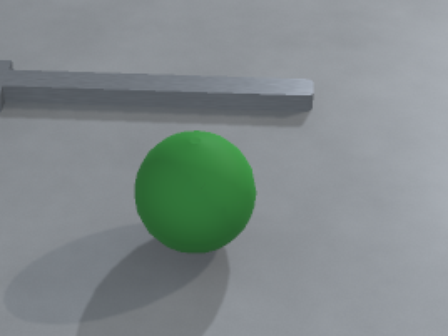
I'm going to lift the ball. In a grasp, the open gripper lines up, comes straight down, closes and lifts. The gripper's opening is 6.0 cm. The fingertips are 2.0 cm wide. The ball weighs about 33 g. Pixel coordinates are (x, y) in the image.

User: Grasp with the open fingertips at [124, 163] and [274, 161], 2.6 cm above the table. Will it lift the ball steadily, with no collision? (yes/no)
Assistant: yes
